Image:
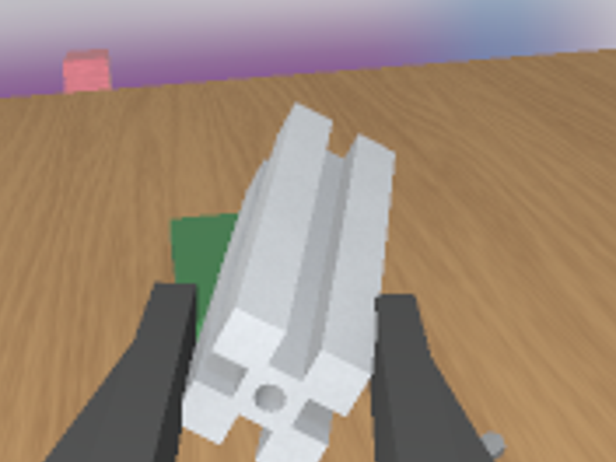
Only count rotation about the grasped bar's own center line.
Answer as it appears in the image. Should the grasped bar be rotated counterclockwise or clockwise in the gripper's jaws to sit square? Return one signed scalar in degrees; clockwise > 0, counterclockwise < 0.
-24

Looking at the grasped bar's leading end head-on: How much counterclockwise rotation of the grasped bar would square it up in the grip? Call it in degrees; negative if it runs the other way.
-24

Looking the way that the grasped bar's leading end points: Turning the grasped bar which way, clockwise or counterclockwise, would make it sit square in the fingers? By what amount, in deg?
24° counterclockwise
